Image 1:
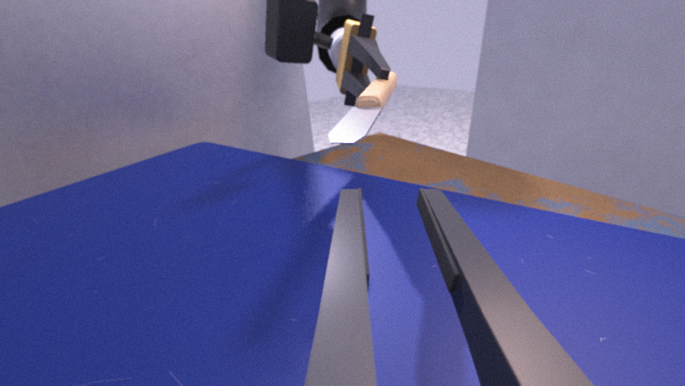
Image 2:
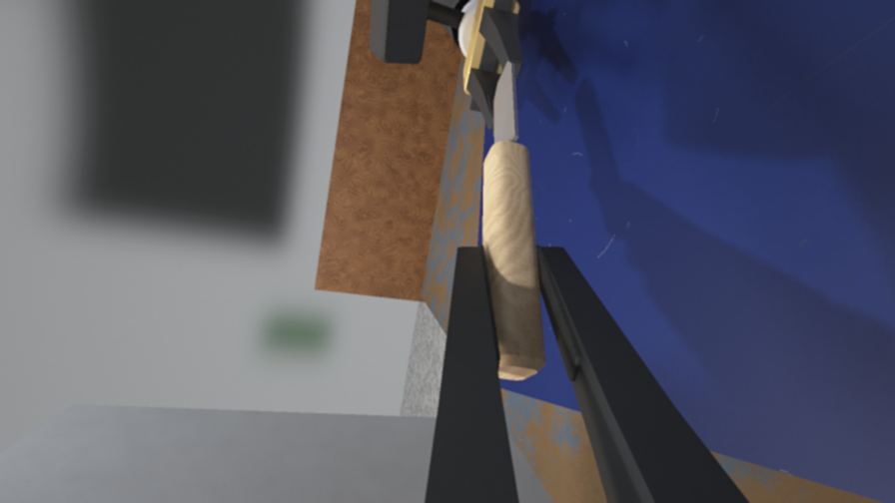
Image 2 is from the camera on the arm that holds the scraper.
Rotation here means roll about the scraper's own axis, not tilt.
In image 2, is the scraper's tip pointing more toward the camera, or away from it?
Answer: Away
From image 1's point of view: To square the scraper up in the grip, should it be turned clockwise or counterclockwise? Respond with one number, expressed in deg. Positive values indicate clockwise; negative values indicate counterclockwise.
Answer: 16
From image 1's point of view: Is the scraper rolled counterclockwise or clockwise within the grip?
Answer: Counterclockwise
